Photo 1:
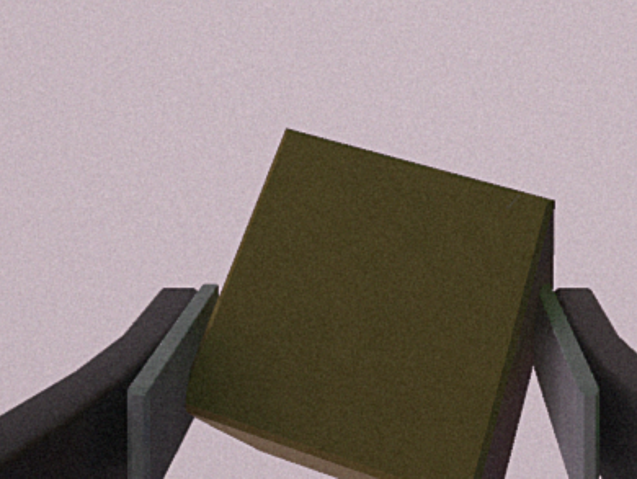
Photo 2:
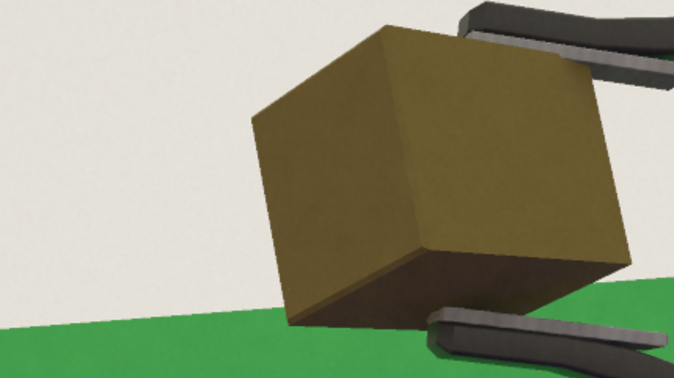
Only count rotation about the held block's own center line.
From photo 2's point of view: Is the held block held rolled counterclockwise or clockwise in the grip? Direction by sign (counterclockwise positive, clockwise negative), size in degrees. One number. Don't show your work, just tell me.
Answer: +18
